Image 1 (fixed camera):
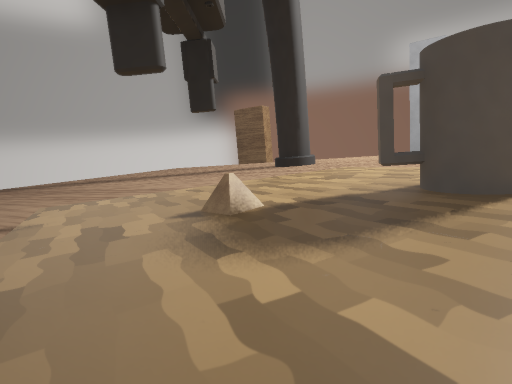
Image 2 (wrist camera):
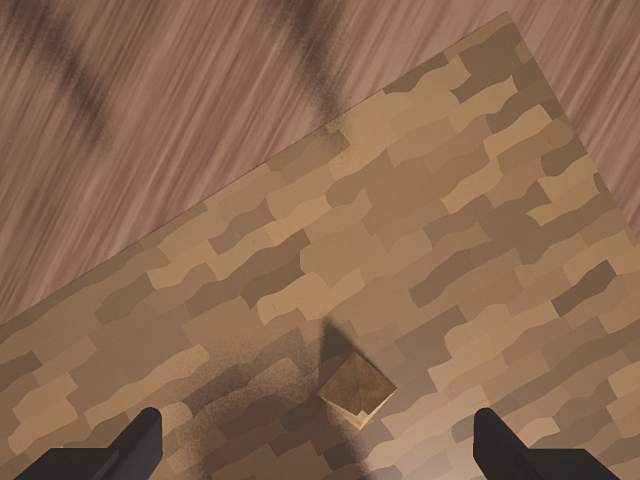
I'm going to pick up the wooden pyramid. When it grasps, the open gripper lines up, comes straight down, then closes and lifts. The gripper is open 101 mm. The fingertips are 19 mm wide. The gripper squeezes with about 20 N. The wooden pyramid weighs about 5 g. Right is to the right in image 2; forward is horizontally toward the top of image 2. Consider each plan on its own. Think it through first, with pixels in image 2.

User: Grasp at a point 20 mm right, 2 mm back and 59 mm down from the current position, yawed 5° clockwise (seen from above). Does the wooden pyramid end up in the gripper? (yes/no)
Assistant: Open fingertips: [257, 357] and [459, 374]
Their height above the table: 10 mm
Way in: clear.
The fingers overlap it by 7 mm from their tips.
They meet a corner or a slope.
That's too steep for friction to hold.
Answer: no

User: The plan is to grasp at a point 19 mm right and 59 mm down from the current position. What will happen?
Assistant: Open fingertips: [255, 362] and [459, 363]
Their height above the table: 10 mm
Way in: clear.
The fingers overlap it by 5 mm from their tips.
They meet a corner or a slope.
That's too steep for friction to hold.
Answer: It slips out as the fingers close.
